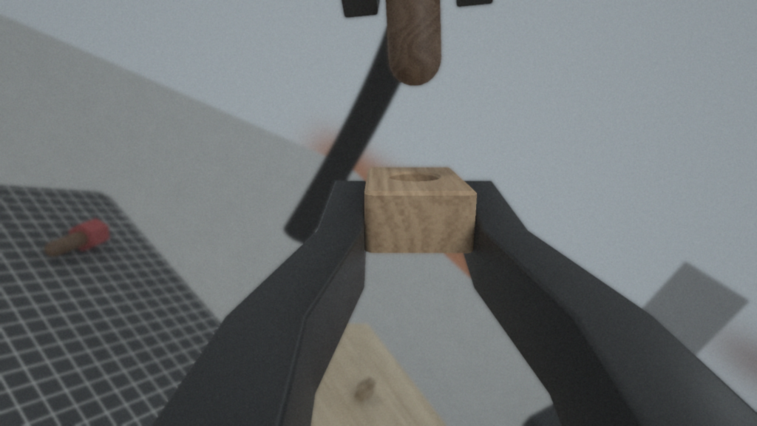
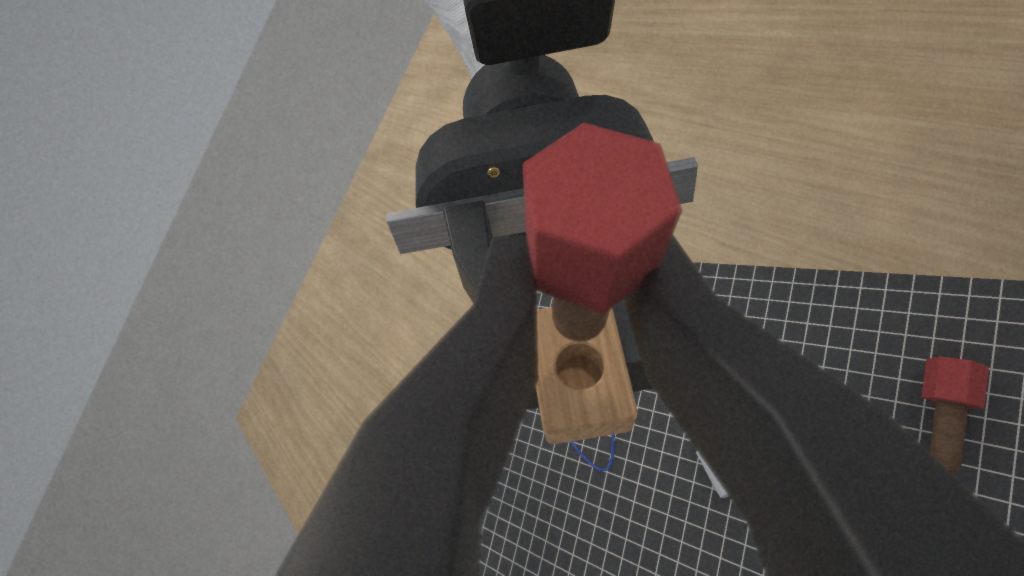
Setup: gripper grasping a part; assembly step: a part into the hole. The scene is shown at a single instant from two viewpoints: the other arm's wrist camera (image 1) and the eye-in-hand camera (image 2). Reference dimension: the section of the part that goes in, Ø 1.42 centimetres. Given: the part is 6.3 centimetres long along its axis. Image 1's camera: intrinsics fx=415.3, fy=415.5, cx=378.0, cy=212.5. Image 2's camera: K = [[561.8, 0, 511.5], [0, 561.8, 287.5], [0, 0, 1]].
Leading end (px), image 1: (415, 85)
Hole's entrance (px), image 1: (413, 176)
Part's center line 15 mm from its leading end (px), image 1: (413, 26)
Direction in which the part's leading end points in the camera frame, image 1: [0.06, 0.97, 0.23]
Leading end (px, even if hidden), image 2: (578, 324)
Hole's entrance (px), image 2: (579, 365)
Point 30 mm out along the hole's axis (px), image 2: (579, 328)
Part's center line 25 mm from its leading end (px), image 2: (584, 283)
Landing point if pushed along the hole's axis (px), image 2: (578, 355)
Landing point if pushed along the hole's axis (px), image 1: (413, 178)
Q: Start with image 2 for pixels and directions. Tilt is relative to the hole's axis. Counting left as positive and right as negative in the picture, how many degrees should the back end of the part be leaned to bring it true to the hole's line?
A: 4°
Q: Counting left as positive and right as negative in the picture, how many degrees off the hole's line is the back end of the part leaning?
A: -4°
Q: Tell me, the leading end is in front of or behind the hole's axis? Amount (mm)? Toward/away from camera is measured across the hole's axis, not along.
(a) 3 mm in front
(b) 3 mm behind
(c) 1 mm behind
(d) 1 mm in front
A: b
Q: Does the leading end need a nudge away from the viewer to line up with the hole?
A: No
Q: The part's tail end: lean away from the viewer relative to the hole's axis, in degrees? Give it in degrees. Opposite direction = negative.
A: -1
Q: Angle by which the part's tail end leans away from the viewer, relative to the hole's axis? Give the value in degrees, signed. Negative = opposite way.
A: -1
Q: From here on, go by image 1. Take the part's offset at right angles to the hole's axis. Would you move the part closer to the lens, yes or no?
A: No
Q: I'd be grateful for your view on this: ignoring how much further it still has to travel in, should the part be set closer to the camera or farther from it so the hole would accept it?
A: farther
